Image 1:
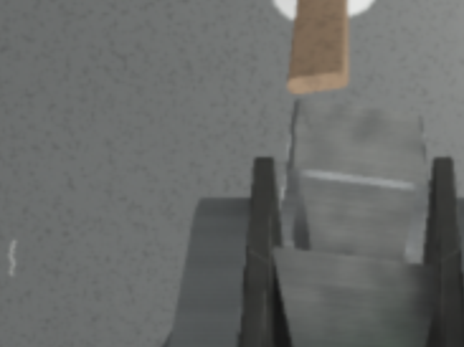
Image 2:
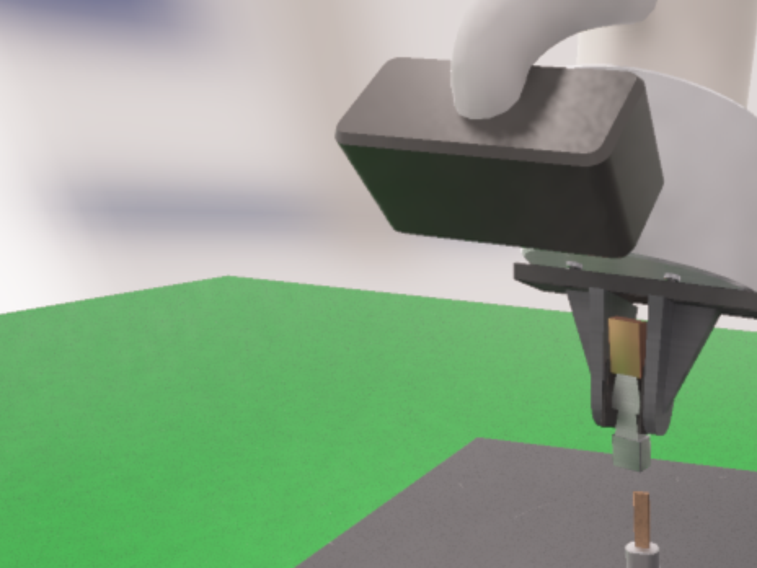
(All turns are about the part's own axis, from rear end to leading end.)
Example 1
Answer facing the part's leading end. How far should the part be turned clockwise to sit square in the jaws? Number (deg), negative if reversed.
9
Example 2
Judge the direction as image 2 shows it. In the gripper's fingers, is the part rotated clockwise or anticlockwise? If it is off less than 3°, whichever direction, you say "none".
clockwise
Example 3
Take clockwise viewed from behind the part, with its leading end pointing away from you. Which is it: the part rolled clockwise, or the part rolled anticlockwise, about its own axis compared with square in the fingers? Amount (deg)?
9° clockwise
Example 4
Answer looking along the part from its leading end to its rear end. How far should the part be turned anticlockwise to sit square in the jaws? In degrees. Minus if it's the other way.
-9
